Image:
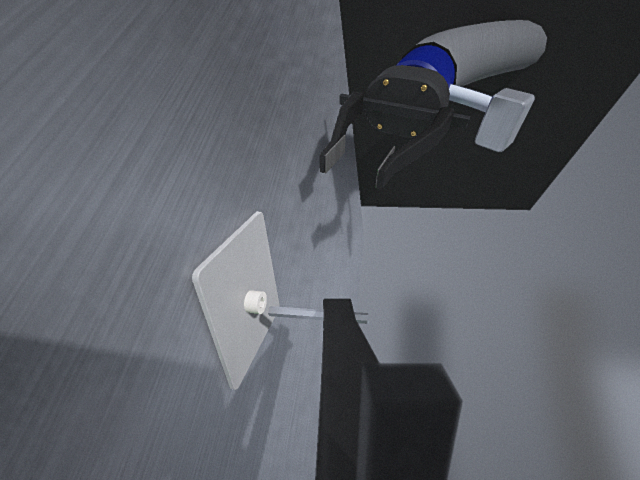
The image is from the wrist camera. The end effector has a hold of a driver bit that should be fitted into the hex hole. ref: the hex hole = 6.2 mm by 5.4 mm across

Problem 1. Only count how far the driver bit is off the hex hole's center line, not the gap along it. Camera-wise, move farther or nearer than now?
Nearer
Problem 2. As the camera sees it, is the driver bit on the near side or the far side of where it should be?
the far side
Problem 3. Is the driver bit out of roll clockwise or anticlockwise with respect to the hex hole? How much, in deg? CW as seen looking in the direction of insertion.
Unclear from this view: somewhere between 10.0° clockwise and 36.0° anticlockwise. I'd look again from closer, or from another side.
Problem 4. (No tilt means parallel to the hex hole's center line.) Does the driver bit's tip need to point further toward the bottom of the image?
No
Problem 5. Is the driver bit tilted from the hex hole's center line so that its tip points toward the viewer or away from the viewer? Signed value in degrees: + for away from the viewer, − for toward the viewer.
-1.0
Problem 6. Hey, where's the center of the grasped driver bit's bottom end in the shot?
(269, 311)
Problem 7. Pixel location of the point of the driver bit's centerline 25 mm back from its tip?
(313, 314)
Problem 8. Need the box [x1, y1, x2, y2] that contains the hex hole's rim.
[259, 297, 264, 308]
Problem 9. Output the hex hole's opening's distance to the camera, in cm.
16.1 cm
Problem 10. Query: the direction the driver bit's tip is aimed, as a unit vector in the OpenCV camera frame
[-0.98, -0.02, 0.21]
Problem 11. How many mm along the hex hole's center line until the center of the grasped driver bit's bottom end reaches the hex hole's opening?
3.2 mm
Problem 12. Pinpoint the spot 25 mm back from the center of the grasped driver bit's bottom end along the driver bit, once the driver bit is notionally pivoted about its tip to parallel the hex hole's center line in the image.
(313, 316)
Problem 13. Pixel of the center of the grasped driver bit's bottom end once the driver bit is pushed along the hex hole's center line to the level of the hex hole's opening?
(264, 310)
